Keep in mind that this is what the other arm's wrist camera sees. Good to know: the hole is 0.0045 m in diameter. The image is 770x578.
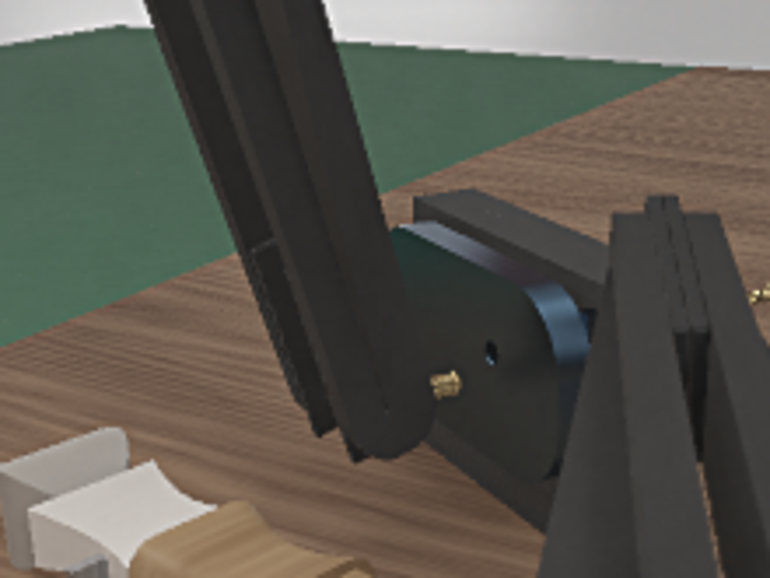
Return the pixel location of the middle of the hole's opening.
[491, 352]
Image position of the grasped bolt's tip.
[455, 383]
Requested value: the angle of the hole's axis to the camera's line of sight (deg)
62 degrees
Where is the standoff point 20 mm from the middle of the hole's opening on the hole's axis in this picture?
[397, 372]
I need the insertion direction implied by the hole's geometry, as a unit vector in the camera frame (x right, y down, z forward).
[0.88, -0.19, 0.45]
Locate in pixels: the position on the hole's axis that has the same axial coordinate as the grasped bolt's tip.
[465, 358]
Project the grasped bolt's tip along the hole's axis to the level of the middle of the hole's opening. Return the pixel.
[480, 377]
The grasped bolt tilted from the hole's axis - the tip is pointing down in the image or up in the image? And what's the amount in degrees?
Can't tell exactly from this view: probably between 15 degrees up and 23 degrees down. I'd look again from closer, or from another side.
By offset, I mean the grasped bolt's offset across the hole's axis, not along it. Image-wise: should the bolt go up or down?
Up
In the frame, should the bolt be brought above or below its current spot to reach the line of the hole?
Above
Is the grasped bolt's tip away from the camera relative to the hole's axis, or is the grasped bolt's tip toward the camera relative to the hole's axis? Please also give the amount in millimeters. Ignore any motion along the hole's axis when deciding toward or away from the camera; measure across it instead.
away, 7 mm
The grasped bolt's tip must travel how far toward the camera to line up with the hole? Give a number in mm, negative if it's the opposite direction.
7
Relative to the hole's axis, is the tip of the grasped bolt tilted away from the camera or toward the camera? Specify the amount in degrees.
Hard to tell from this view: somewhere between 11 degrees toward and 33 degrees away. A closer look or another angle would help.
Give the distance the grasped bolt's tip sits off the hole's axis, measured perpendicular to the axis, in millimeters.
8 mm
